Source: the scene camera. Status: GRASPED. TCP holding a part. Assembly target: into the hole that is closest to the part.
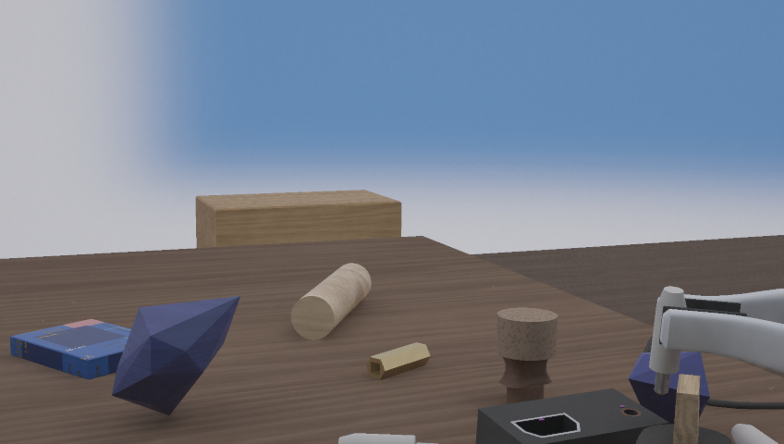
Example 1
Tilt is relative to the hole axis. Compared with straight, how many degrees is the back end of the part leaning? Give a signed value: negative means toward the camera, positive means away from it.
-4°
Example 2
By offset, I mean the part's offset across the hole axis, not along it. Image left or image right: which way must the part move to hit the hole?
Image left
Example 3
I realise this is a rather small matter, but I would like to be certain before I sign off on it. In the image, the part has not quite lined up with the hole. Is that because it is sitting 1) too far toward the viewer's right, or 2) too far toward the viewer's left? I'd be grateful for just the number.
1
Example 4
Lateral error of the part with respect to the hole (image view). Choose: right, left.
Right
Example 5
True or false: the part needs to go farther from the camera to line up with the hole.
True
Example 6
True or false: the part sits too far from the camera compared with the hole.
False
